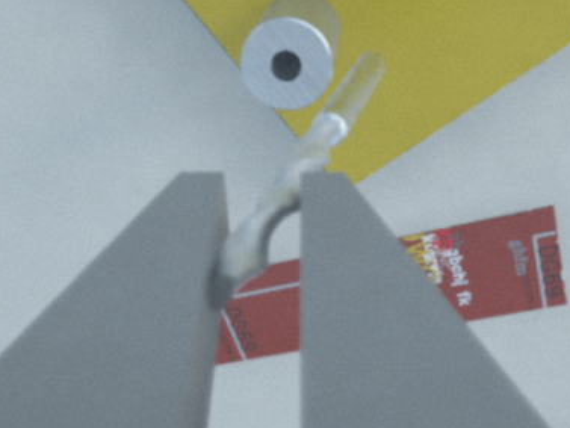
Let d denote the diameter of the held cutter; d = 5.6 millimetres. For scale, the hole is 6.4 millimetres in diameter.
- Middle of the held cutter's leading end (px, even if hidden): (372, 64)
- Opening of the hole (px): (286, 66)
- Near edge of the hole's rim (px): (289, 50)
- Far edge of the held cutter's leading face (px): (369, 75)
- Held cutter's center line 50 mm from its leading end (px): (301, 170)
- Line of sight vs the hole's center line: 18°
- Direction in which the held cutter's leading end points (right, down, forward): [0.28, -0.51, 0.81]
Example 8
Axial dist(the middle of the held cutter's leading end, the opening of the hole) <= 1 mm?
Yes
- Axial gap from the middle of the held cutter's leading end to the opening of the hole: 0.6 mm
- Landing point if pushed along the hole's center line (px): (372, 63)
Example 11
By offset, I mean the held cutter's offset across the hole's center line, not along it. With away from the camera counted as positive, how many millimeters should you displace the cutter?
4.3 mm
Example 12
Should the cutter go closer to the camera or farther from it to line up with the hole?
Farther
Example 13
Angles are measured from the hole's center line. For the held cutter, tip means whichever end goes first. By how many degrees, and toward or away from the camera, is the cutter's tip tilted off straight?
3 degrees, toward the camera.
